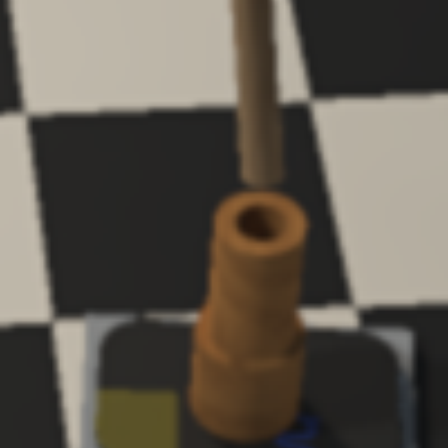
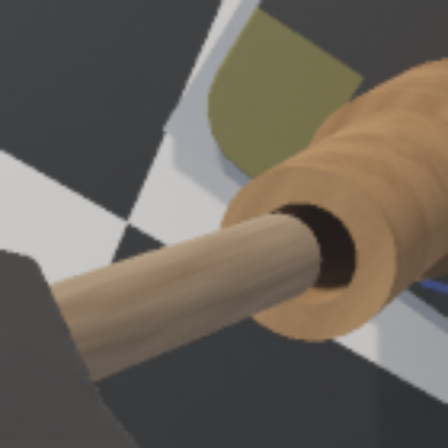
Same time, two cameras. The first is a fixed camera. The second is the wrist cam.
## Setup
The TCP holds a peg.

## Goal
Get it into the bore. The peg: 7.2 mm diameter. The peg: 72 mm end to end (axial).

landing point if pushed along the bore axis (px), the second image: [318, 229]
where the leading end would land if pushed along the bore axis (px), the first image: [259, 212]
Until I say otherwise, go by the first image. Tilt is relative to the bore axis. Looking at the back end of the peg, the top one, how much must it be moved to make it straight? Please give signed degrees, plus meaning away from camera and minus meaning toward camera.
-2°
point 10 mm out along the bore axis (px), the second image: [261, 284]
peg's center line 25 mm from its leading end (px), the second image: [124, 313]
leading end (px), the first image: [262, 174]
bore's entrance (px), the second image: [303, 254]
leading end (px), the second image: [278, 256]
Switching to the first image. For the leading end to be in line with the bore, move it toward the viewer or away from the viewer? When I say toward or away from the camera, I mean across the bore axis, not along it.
toward
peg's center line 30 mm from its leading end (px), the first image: [255, 42]
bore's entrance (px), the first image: [260, 222]
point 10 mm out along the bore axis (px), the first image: [264, 182]
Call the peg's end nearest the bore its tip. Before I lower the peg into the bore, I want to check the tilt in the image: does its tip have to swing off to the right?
No
